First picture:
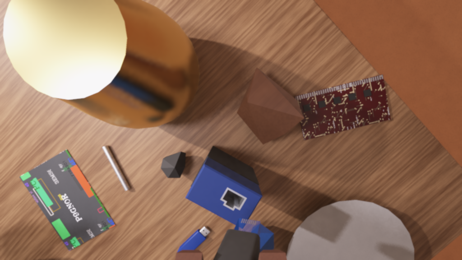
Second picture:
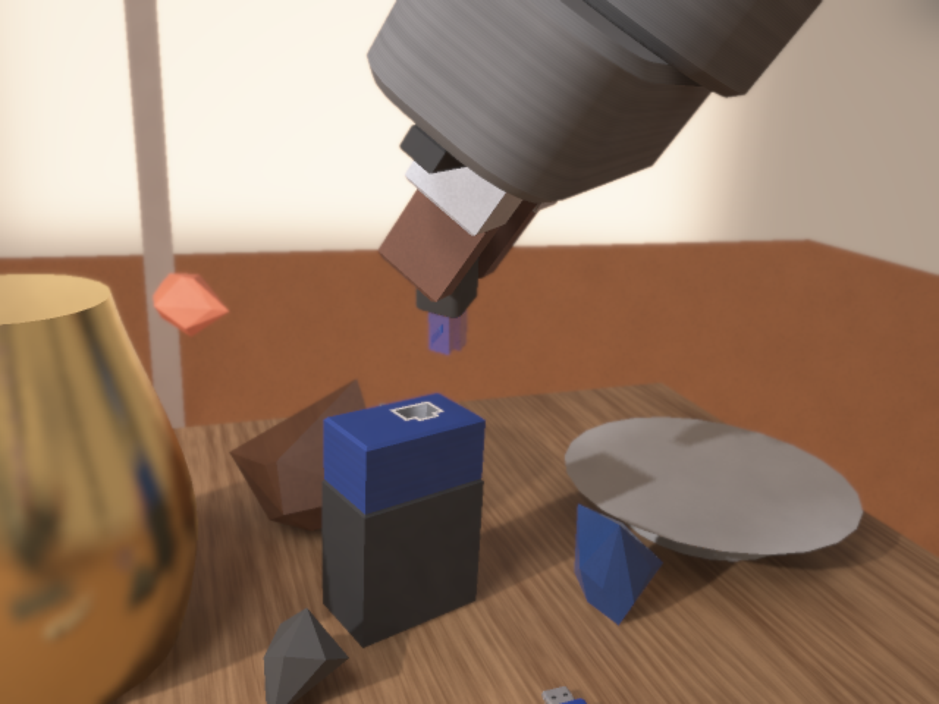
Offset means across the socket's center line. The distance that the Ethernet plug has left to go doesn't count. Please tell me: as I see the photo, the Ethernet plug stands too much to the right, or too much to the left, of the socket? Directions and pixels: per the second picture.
Too much to the right

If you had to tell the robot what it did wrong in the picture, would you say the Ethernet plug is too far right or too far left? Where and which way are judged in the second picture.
I'd say it's too far right.

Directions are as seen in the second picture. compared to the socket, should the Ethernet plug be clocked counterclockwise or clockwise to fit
clockwise

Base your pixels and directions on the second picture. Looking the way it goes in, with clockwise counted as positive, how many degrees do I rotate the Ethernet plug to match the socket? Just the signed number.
+30

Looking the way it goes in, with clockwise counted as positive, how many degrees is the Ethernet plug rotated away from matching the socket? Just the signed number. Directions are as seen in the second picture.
-30

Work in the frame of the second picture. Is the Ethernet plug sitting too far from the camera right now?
Yes

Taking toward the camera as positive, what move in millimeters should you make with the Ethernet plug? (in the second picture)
5.2 mm

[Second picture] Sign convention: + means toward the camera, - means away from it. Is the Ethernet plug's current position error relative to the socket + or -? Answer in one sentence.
The error is -.

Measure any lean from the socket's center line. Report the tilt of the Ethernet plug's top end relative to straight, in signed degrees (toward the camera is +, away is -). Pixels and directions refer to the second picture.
+17°
